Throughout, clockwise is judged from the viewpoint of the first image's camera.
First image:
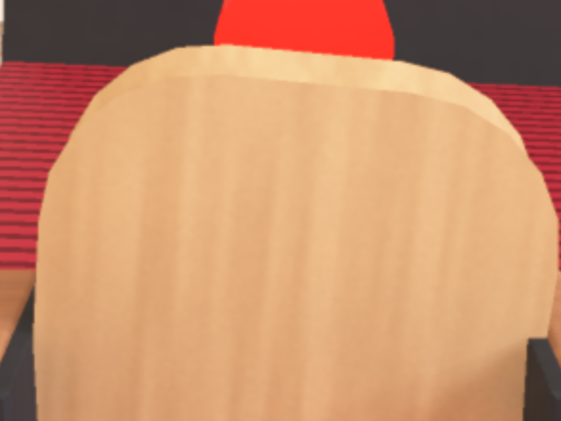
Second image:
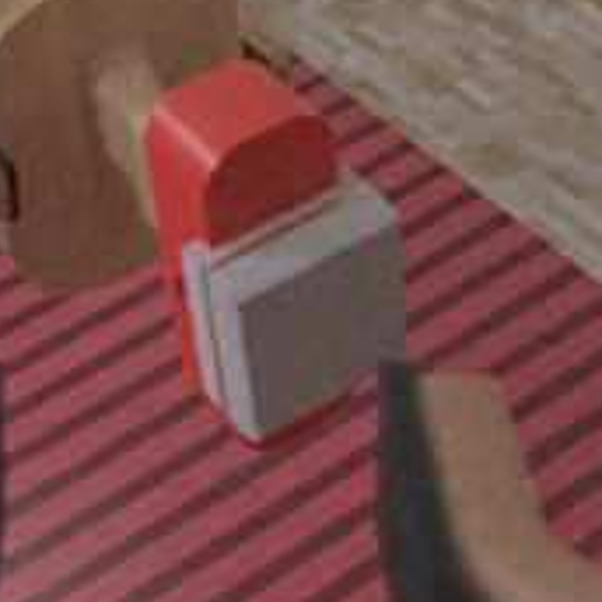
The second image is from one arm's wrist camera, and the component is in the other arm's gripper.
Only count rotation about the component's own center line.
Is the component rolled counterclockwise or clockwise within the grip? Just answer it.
clockwise
